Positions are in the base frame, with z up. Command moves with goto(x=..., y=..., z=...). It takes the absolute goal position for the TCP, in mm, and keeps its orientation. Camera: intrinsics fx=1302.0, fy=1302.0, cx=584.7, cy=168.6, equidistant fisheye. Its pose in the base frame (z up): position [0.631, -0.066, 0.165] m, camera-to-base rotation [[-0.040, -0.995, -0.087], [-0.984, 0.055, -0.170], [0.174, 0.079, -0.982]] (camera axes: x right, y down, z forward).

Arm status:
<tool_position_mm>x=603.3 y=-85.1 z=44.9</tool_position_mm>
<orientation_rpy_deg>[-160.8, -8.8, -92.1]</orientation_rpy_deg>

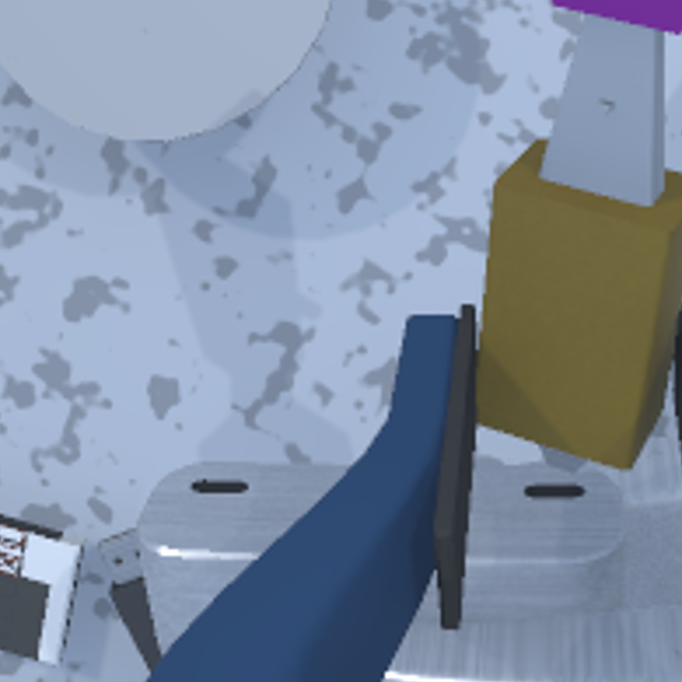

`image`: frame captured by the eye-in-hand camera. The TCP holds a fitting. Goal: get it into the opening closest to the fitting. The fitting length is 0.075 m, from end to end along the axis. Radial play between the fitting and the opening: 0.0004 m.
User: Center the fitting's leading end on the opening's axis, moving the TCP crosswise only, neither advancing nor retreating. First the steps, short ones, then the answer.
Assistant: Now at x=603.3 y=-85.1 z=44.9
Move by x=2.2 y=-0.7 z=-9.3
x: 603.3 + 2.2 = 605.5
y: -85.1 - 0.7 = -85.8
z: 44.9 - 9.3 = 35.6
So: goto(x=605.5, y=-85.8, z=35.6)

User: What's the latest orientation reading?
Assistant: [-160.8, -8.8, -92.1]
